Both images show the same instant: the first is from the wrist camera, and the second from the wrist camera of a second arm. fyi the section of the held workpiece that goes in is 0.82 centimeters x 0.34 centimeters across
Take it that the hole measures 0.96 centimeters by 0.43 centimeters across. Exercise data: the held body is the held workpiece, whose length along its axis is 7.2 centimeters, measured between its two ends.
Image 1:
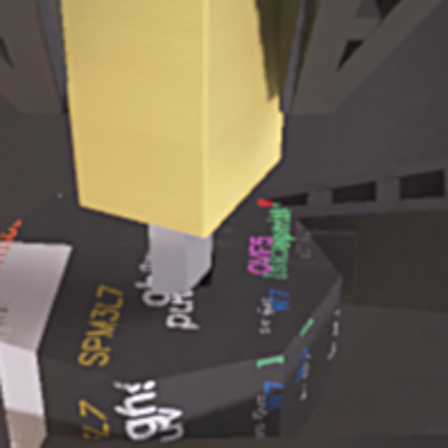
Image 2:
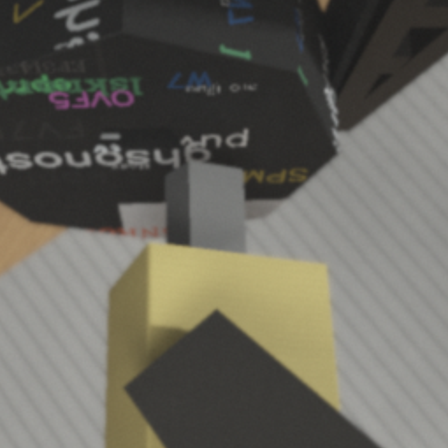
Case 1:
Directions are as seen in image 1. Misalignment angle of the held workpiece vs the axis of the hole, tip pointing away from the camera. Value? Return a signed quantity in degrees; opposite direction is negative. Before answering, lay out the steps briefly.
Tip at (184, 276)
20 mm back along its center line: (182, 96)
If it were straight, that would be at (182, 96)
The difference has a component of 0.0 px farther from the camera
At about 4.58 px/mm, that's 0.0 / 4.58 = 0.0 mm
Its back end leans asin(0.0 / 20) = 0° that way
Answer: 0

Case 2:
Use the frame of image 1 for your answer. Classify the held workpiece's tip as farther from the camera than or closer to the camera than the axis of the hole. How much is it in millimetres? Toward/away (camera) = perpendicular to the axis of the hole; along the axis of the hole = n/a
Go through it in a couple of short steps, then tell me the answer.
Image 1: tip at (184, 276), hole at (193, 269)
Image 2: tip at (209, 172), hole at (138, 139)
Let g be the gap along the axis, d the offset away from image 1's camera, and s the offset to the right in image 1
s ≈ -1.0 mm
In image 1 it looks -0.8 mm out along the axis: 0.83 g + 0.55 d = -0.8
In image 2 it looks 7.1 mm across the axis (right is positive): -0.99 d - 0.17 s = 7.1
Solving: g = 3.7 mm, d = -7.0 mm
Answer: Closer, 7.0 mm

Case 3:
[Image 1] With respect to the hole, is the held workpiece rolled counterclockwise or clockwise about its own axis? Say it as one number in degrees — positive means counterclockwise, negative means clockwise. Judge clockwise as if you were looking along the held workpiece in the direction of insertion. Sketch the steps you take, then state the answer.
Across its tip, its midline runs from (170, 272) to (198, 280)
Matched to the hole, that would run from (168, 275) to (200, 277)
So it's rolled about 21° clockwise
Answer: -21

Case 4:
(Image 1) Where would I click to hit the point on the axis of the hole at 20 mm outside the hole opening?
(192, 101)

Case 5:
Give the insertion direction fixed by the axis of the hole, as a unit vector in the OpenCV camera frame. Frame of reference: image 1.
[-0.03, 0.76, 0.65]

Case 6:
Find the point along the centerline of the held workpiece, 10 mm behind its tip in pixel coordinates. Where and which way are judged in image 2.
(212, 266)

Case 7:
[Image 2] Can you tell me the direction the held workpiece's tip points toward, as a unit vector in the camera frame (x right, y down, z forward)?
[-0.02, -0.96, 0.27]

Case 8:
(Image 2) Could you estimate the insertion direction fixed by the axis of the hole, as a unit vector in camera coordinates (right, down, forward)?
[-0.02, -0.96, 0.27]

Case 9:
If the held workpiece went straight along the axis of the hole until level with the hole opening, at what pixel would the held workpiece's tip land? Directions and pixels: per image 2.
(208, 139)

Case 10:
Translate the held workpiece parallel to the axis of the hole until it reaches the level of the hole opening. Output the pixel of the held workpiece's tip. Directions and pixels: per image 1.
(185, 305)
